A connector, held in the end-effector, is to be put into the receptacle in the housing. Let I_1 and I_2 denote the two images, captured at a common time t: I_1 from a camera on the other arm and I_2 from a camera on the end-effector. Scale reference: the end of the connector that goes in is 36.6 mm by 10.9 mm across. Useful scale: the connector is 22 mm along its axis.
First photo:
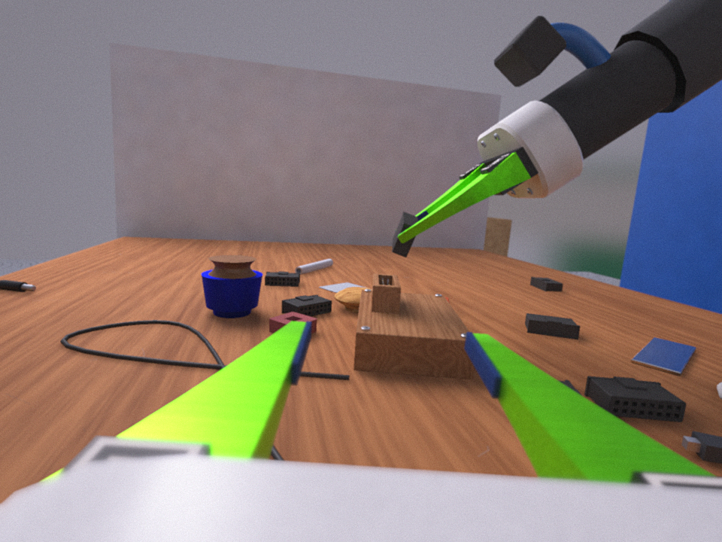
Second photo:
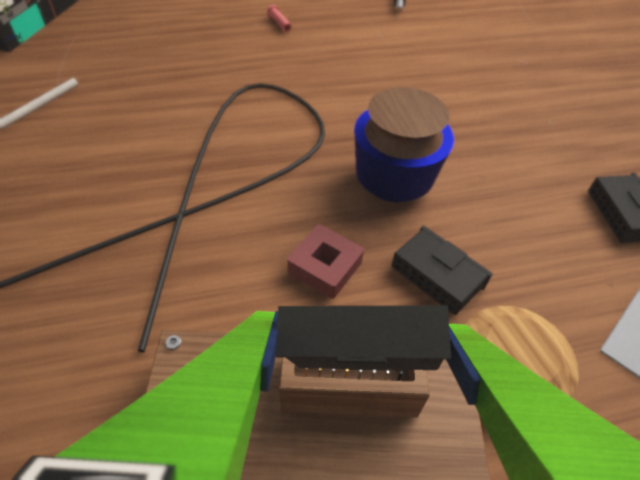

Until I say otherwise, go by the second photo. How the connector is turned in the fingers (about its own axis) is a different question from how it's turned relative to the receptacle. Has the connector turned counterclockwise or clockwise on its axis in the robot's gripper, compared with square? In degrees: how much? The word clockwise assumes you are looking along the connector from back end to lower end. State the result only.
counterclockwise, 2°

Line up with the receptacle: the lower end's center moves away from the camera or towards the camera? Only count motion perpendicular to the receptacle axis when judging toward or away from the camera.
away

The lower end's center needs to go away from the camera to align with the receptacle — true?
yes

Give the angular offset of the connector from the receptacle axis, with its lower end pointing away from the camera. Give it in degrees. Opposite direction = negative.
+19

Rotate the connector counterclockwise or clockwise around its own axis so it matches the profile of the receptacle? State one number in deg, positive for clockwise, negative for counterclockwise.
-1

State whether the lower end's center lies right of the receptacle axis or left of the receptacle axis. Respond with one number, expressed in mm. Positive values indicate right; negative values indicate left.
+2.5
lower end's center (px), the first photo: [399, 247]
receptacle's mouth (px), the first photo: [386, 279]
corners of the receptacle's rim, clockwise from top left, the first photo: [378, 274], [392, 275], [395, 285], [378, 284]
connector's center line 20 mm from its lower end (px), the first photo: [409, 222]
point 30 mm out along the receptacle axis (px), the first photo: [389, 239]
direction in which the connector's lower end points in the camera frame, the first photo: [-0.35, 0.87, 0.34]
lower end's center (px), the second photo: [366, 348]
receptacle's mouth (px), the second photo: [354, 361]
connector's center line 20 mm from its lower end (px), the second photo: [361, 333]
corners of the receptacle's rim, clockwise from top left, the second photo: [295, 342], [412, 348], [415, 381], [293, 376]
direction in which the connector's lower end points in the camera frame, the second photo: [0.15, 0.37, 0.92]
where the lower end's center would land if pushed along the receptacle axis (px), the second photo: [357, 385]
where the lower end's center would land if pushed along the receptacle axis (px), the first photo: [396, 280]

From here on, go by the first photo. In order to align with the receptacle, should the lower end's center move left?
yes

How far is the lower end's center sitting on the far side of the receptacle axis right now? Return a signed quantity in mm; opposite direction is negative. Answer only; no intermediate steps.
+1.2

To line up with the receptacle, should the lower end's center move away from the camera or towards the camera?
towards
